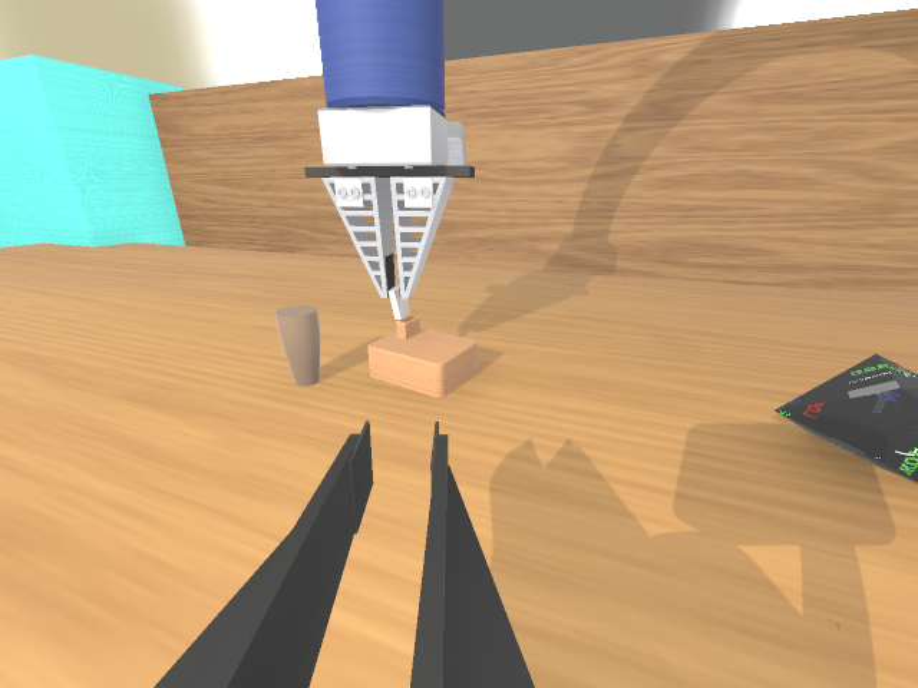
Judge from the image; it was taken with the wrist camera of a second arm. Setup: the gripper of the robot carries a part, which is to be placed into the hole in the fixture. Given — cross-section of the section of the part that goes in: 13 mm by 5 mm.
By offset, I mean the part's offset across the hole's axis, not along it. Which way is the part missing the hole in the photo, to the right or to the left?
It's missing it to the left.

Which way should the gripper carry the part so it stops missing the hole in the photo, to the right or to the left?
It should carry it to the right.

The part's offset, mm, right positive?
-3.3 mm

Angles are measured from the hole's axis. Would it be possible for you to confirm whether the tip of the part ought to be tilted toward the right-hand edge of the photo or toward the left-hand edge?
It ought to be tilted toward the left-hand edge.

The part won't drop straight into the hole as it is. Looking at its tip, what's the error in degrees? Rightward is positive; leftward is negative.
+9.8°
